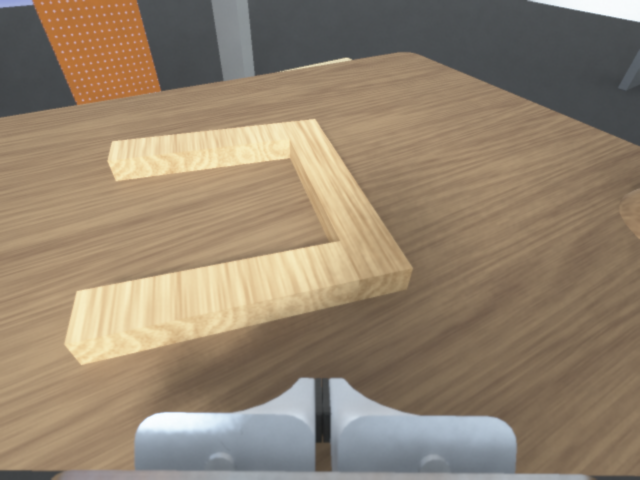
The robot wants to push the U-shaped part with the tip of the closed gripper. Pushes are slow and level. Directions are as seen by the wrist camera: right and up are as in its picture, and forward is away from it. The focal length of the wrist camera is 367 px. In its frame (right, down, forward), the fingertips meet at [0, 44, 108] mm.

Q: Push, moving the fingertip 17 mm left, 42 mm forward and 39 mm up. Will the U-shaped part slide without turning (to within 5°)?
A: Yes.
